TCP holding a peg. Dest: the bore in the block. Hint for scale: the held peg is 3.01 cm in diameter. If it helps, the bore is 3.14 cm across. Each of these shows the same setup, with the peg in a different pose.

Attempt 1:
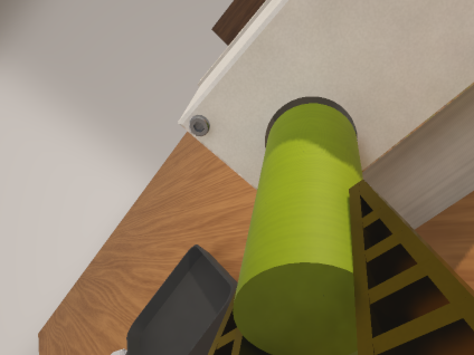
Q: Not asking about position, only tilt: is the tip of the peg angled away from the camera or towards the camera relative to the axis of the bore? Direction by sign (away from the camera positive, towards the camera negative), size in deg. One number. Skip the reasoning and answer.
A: -2
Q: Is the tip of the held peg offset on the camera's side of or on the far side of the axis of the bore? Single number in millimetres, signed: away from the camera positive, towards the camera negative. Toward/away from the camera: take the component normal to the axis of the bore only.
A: 0.4
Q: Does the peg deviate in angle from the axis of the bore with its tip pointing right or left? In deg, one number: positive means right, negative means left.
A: 2

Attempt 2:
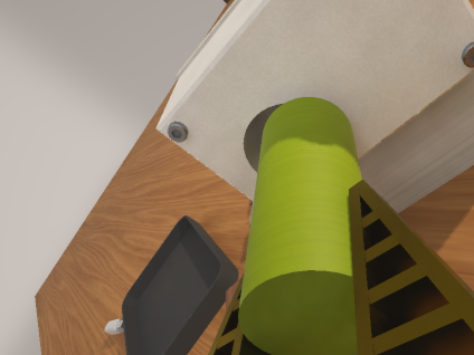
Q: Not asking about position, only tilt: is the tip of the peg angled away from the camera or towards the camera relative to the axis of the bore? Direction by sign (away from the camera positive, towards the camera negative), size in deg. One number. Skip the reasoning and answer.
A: 2
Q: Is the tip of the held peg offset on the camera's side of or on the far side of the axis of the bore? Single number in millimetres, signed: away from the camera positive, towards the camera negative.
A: -3.8
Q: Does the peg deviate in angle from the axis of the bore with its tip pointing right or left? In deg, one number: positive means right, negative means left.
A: 1
